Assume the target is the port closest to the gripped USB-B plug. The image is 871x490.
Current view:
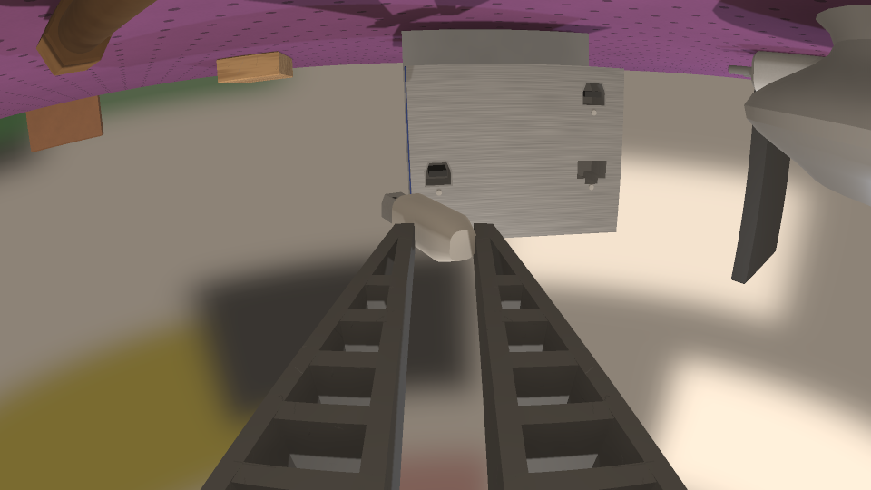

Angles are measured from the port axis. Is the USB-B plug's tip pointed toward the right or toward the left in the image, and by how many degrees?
Toward the left, 26°

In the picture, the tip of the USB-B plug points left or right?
left

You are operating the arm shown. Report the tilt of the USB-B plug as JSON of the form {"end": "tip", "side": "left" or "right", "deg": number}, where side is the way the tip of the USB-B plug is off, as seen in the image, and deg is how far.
{"end": "tip", "side": "left", "deg": 26}

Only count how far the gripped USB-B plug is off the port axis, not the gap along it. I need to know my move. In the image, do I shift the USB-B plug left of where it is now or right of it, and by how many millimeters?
Right of it, 16 mm

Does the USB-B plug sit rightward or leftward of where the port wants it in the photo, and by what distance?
Leftward, 16 mm

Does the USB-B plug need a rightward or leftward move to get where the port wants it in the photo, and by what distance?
Rightward, 16 mm

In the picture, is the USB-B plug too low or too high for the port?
It's too low in the picture.

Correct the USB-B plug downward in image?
No

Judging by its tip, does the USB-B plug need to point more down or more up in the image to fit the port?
down

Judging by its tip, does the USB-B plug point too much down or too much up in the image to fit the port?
up

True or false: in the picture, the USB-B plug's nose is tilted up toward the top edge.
True
